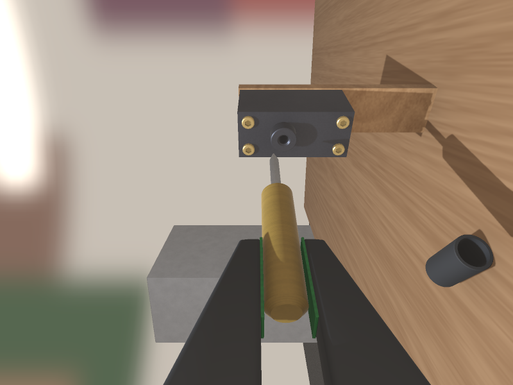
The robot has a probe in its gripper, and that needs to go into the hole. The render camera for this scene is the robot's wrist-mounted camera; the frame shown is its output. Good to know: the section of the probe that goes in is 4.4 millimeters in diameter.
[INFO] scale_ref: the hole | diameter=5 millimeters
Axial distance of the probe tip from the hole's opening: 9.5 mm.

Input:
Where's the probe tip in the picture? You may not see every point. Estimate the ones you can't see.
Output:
(273, 153)
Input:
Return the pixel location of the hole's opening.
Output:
(283, 140)
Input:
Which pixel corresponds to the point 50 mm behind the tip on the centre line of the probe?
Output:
(278, 220)
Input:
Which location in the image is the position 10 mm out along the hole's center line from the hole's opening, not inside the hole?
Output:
(285, 149)
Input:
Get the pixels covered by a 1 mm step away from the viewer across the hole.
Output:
1.7
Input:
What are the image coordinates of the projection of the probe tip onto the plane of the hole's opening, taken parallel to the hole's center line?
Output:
(272, 144)
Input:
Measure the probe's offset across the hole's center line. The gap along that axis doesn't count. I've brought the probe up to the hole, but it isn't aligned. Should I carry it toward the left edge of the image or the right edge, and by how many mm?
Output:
The right edge, 6.0 mm
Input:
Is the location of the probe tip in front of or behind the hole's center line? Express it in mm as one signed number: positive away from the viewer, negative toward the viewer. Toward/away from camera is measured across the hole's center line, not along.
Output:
1.8
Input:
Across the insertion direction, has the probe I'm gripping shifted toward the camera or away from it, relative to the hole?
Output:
It has shifted away from the camera.
